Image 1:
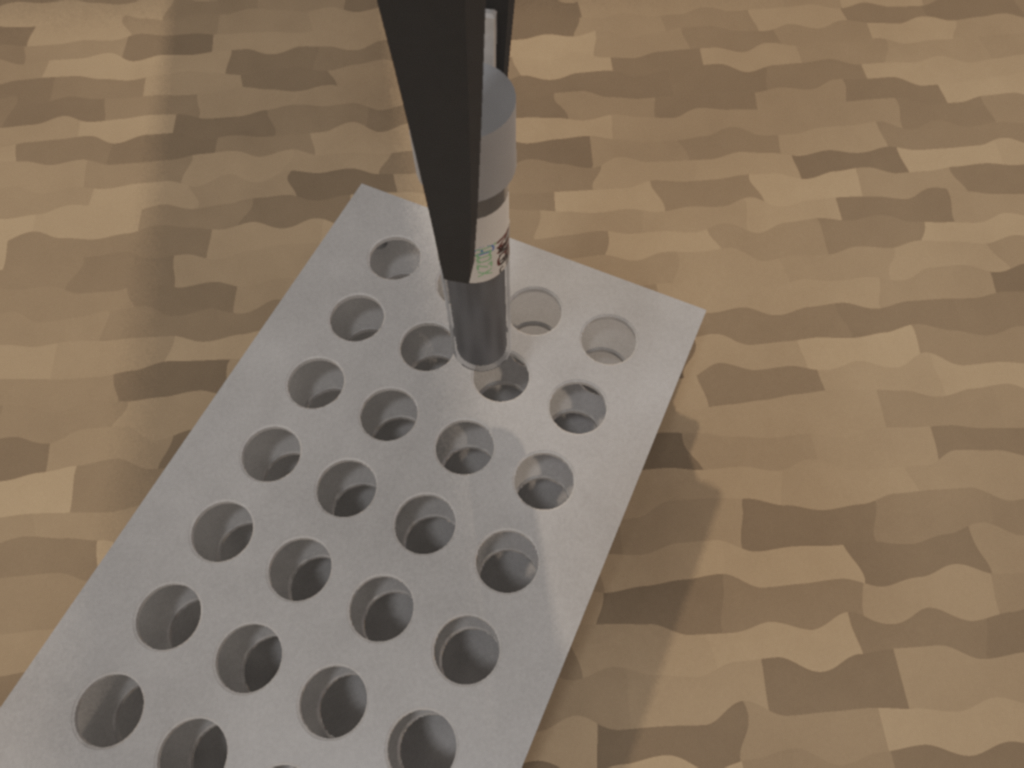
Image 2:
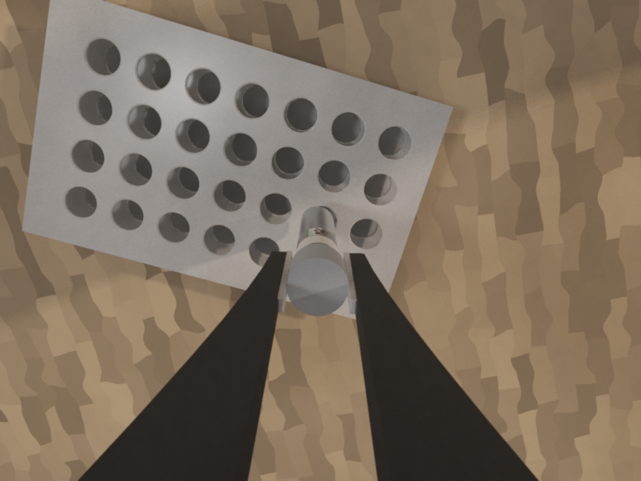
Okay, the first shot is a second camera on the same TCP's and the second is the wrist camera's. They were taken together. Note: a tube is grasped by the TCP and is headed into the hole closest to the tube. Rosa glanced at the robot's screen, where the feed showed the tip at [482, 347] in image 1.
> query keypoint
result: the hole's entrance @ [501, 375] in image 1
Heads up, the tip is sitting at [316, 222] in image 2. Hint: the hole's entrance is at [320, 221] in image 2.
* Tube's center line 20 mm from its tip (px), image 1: [477, 299]
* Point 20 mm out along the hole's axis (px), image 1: [499, 335]
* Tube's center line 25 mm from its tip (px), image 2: [317, 238]
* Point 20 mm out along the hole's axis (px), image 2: [320, 233]
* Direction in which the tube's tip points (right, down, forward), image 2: [-0.01, -0.27, 0.96]
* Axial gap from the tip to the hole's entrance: 0.0163 m
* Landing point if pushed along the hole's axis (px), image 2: [317, 213]
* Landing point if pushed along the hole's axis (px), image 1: [484, 379]

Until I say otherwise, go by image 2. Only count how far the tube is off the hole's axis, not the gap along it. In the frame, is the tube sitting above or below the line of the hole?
Above

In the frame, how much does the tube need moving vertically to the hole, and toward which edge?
3.8 mm, toward the bottom edge

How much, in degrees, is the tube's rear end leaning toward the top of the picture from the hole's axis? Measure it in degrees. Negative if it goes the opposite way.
0.1

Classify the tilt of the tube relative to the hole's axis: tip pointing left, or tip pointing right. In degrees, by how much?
Left, 0.7°

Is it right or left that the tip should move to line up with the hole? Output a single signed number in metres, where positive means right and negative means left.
0.0017

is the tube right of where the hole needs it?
no
